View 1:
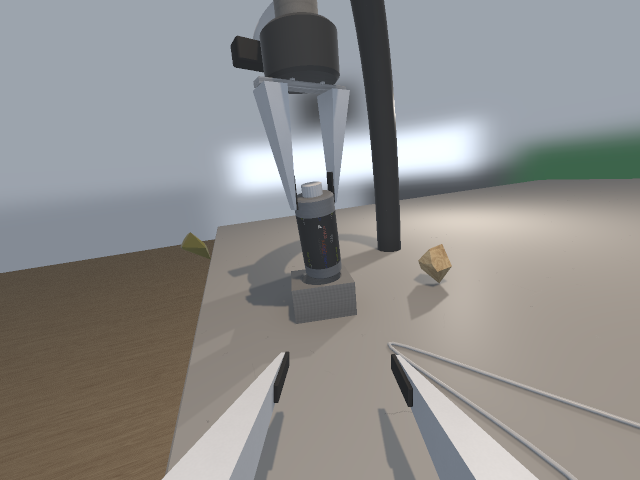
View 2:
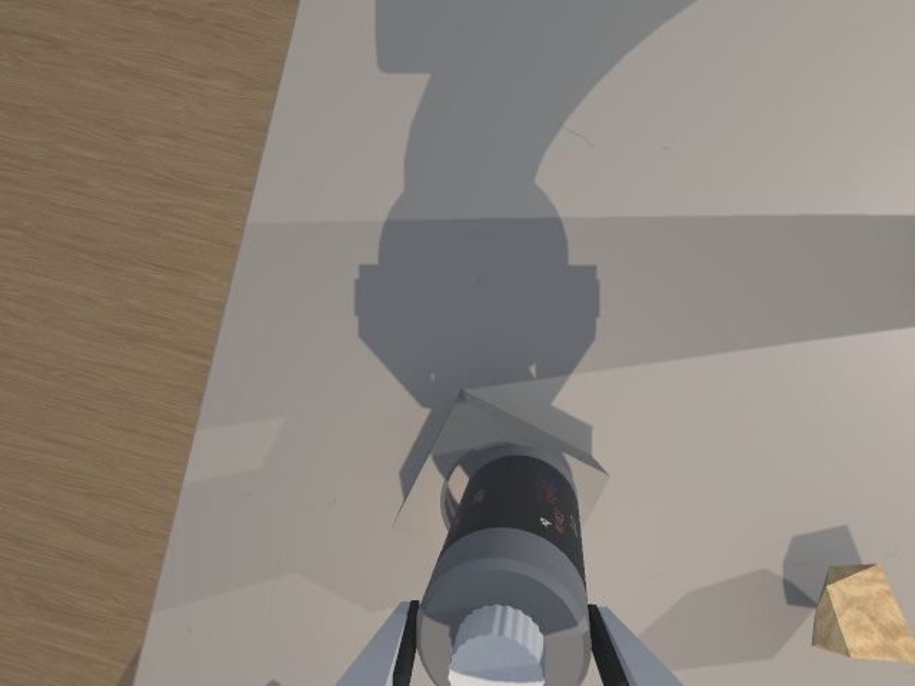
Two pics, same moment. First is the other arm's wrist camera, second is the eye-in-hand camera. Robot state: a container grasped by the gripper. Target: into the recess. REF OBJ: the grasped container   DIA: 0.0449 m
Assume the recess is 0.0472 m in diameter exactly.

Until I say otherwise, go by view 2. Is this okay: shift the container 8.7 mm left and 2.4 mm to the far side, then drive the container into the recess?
No. Swing the container's back end 8° right and 5° to the near side, pivoting on its leading end. Then make that move, and push it straight in.
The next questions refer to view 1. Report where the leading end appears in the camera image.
(323, 269)
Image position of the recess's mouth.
(320, 276)
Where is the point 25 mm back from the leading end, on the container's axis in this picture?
(321, 252)
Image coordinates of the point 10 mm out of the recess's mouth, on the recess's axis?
(319, 268)
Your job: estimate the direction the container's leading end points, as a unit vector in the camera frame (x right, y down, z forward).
[0.13, 0.91, 0.40]
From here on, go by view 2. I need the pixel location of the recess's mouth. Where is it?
(501, 503)
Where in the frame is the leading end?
(521, 496)
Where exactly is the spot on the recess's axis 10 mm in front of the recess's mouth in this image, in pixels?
(502, 510)
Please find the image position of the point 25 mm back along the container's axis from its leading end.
(517, 523)
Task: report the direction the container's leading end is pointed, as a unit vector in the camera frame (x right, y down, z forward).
[0.16, -0.14, 0.98]
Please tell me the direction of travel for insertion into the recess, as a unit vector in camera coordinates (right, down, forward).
[0.04, -0.02, 1.00]
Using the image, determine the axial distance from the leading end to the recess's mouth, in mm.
4.7
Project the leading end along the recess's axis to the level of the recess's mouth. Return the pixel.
(520, 493)
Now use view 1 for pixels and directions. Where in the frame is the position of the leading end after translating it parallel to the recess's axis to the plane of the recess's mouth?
(324, 273)
